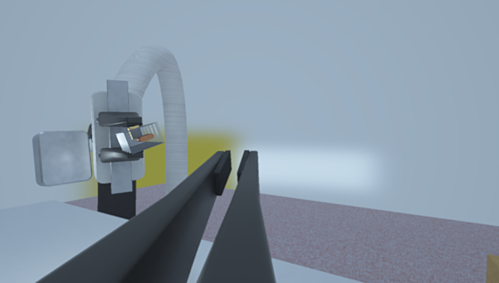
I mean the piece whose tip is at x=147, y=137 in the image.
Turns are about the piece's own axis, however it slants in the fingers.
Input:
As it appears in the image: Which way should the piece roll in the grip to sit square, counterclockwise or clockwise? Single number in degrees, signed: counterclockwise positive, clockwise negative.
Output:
-18
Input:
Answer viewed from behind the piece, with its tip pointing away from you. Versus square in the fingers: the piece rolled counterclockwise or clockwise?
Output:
Clockwise
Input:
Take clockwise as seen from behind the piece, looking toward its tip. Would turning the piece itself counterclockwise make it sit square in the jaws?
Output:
Yes
